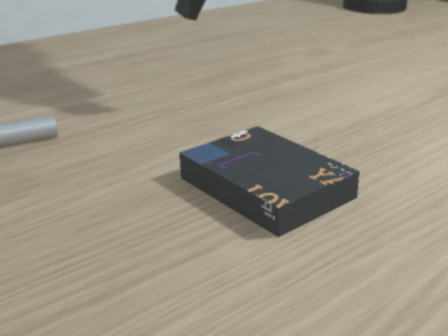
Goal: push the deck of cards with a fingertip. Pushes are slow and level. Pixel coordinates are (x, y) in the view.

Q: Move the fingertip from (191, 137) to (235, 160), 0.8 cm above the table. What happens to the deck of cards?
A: It slides along with almost no turn.
